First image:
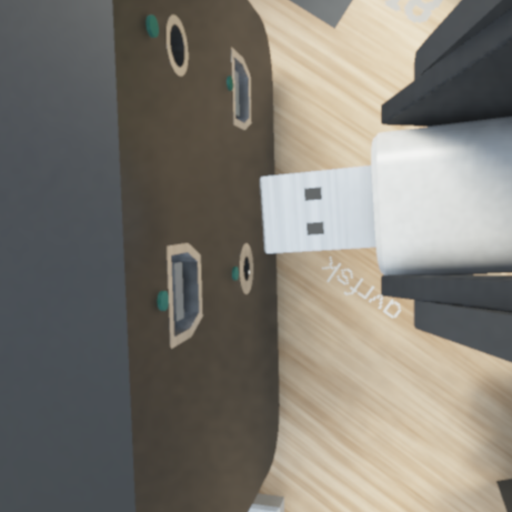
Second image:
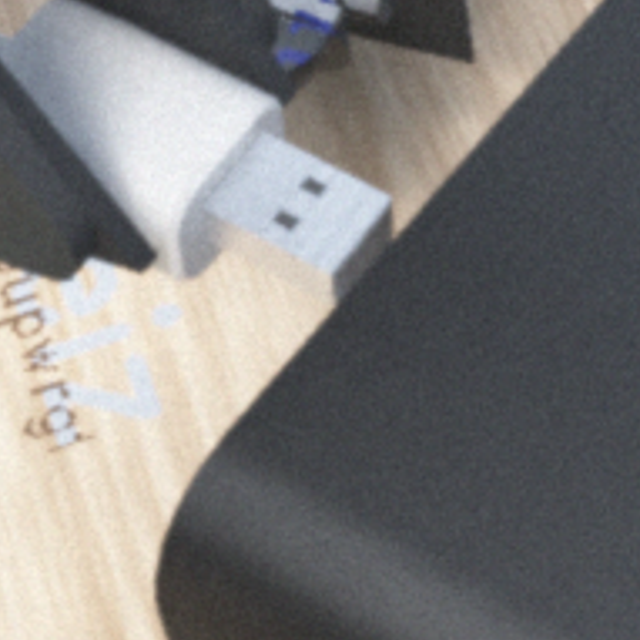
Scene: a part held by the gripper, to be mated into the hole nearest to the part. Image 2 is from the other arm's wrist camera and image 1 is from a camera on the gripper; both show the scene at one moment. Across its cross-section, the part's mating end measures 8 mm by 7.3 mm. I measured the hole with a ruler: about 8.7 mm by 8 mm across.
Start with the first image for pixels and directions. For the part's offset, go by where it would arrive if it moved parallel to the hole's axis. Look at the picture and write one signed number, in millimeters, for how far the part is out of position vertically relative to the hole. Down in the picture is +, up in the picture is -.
-8 mm
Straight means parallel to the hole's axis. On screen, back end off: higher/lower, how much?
Higher, 3°
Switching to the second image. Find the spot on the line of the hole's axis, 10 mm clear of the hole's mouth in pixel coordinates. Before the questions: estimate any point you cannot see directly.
[419, 161]
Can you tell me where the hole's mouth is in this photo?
[527, 217]
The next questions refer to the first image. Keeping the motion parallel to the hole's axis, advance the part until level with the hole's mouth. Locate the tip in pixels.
[193, 217]
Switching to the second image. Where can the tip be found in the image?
[365, 262]
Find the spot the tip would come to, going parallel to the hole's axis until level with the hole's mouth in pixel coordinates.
[466, 316]
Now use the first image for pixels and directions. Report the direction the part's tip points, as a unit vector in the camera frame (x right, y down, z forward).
[-0.94, 0.05, 0.34]
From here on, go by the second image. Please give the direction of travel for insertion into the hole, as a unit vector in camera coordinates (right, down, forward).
[0.87, 0.41, -0.29]
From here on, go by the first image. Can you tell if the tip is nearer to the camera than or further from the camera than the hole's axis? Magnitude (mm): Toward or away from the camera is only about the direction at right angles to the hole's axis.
2 mm further
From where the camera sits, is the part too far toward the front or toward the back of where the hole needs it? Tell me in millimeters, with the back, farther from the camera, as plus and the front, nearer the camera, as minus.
+2 mm
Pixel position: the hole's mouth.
[185, 291]
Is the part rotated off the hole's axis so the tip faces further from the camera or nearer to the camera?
Further
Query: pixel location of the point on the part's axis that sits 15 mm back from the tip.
[411, 204]
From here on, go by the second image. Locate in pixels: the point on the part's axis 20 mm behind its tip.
[146, 147]
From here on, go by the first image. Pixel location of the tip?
[272, 215]
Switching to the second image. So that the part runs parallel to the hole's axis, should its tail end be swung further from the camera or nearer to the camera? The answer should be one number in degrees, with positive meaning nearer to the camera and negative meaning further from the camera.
-6
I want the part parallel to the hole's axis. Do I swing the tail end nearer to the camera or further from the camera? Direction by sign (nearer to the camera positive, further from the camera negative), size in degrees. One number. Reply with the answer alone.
-6
